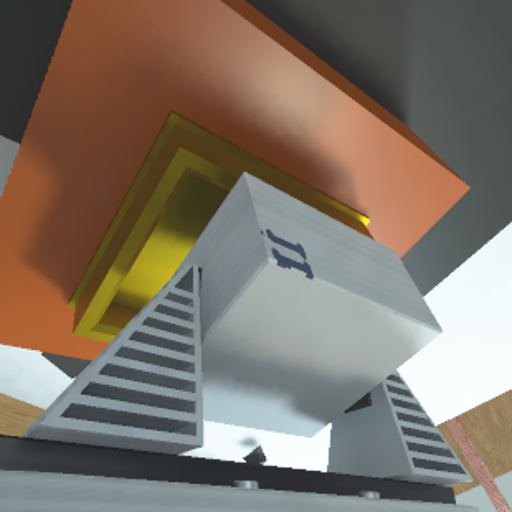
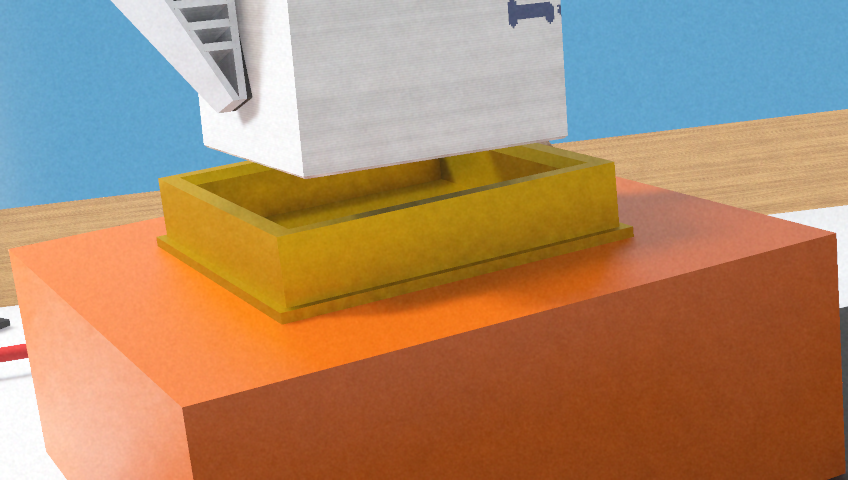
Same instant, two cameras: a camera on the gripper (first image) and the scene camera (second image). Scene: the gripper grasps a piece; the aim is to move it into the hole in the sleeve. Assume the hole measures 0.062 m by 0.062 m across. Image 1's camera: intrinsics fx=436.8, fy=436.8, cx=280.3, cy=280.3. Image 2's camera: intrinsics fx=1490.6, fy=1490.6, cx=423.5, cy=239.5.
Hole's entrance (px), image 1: [229, 289]
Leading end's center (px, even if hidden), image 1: [271, 281]
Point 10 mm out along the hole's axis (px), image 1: [234, 311]
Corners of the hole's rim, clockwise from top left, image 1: [189, 176], [355, 252], [254, 362], [97, 327]
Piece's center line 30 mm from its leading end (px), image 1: [292, 361]
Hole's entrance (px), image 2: [374, 170]
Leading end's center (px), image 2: [378, 143]
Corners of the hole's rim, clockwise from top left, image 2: [190, 177], [436, 127], [574, 163], [294, 225]
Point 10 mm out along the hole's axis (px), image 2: [368, 124]
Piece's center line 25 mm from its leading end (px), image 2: [368, 18]
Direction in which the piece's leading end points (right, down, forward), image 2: [0.08, 0.97, 0.21]
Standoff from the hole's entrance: 8.7 mm
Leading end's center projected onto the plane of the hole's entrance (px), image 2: [383, 184]
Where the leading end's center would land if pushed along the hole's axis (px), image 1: [265, 263]

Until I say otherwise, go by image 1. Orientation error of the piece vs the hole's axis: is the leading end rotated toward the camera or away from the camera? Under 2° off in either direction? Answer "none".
none

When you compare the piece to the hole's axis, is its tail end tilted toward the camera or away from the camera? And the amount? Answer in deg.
Toward, 1°

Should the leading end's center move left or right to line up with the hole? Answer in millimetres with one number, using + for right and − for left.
-13.4

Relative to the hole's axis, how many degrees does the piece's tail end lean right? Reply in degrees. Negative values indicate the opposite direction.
-3

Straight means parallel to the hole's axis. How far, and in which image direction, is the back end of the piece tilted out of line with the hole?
3° to the left

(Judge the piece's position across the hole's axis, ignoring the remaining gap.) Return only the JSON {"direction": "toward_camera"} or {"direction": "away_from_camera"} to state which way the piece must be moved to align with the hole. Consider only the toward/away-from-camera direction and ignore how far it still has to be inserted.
{"direction": "away_from_camera"}

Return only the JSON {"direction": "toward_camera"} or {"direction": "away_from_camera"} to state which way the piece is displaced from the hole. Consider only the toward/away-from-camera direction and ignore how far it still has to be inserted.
{"direction": "toward_camera"}
